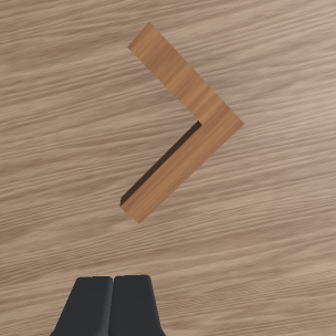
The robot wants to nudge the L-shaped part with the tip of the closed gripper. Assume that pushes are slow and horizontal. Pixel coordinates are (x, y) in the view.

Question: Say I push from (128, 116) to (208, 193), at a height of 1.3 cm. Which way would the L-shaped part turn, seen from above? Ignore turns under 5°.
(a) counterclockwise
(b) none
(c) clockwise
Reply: a
